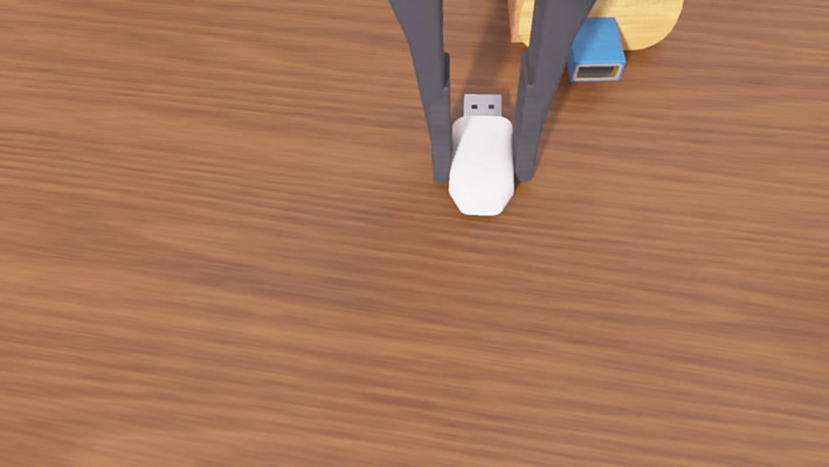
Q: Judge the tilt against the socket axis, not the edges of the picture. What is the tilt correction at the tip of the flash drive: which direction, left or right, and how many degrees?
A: Left, 2°

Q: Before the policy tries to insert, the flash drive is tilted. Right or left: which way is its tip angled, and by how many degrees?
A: Right, 2 degrees

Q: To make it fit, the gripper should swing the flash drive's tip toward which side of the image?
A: Left

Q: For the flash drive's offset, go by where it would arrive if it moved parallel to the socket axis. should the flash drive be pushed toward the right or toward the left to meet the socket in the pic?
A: toward the right

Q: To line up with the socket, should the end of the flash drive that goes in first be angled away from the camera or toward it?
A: toward

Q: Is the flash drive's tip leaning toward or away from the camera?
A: It's leaning away from the camera.
